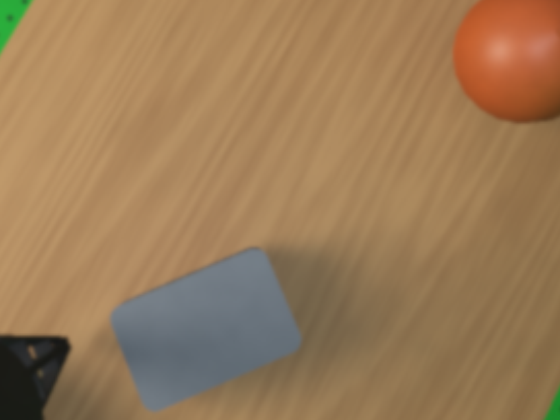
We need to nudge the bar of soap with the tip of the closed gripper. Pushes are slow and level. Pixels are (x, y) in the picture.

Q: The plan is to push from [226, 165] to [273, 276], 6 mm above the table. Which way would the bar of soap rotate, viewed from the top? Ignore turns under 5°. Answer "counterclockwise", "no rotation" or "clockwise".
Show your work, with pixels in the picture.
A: In the picture, it goes mostly down.
The center of mass is at [206, 325].
The push's line passes right of the center of mass.
Pushing down, right of the center of mass, turns it clockwise.
Answer: clockwise
